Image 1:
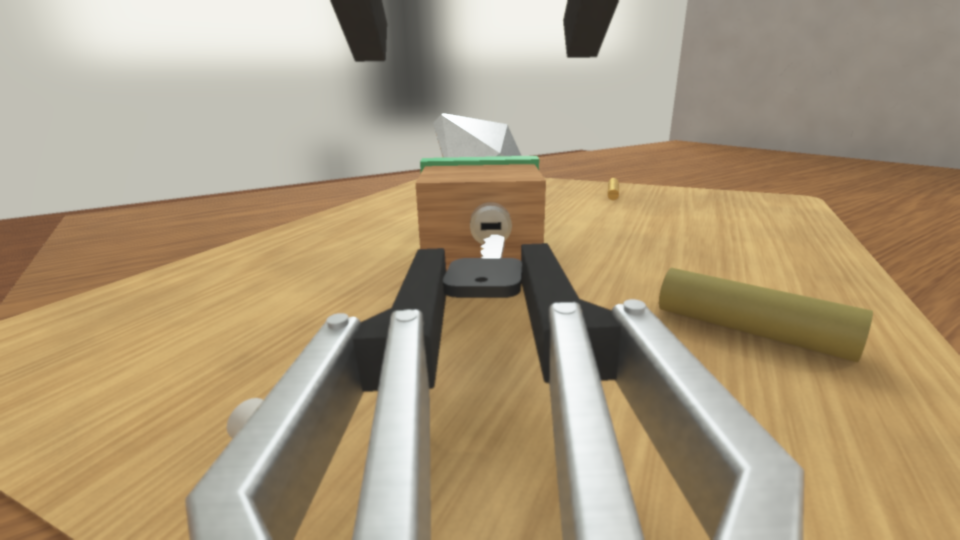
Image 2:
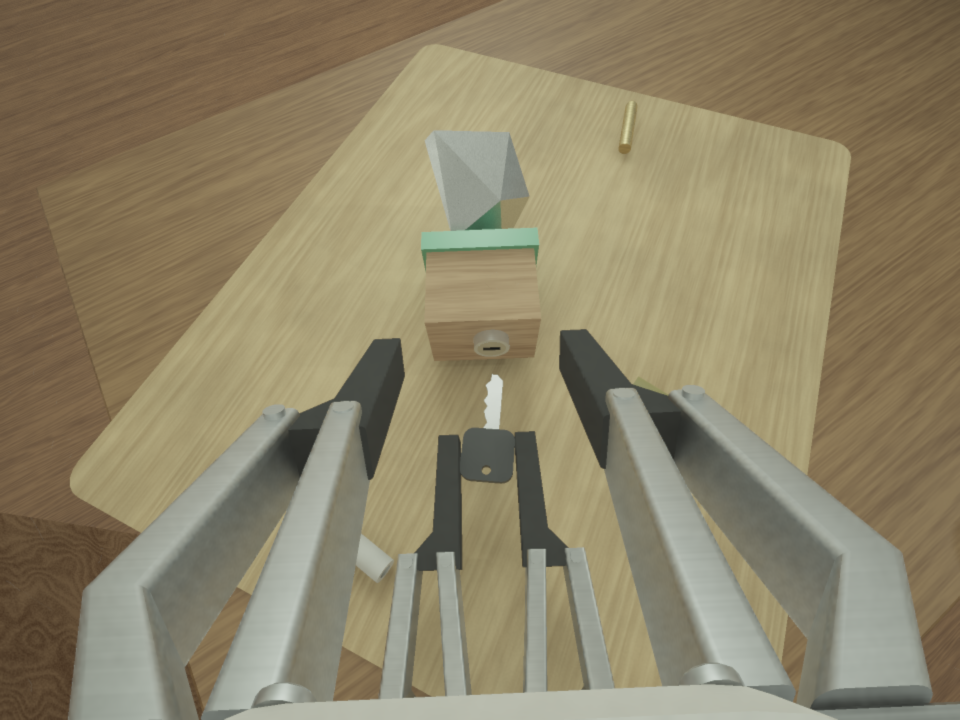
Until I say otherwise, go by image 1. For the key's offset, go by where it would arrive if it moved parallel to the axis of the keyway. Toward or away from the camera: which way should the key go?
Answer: Toward the camera

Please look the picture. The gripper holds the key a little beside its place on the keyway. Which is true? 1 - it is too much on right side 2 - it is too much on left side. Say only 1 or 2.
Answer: 1

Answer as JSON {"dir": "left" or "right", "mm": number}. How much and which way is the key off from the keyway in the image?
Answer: {"dir": "right", "mm": 0.8}

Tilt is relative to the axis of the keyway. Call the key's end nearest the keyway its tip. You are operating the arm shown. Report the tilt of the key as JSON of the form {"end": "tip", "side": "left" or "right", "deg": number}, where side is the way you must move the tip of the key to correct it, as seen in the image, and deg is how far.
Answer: {"end": "tip", "side": "left", "deg": 7.0}
